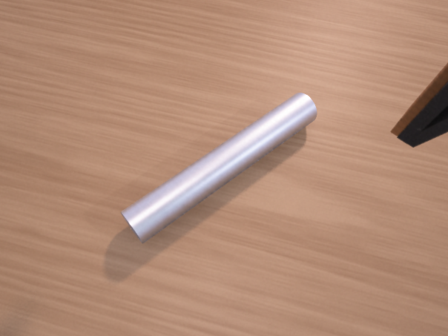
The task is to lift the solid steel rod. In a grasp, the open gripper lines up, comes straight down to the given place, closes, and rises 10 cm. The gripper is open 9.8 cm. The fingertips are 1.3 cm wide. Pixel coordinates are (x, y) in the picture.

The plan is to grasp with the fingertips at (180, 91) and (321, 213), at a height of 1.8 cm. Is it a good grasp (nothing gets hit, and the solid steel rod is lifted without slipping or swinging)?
No
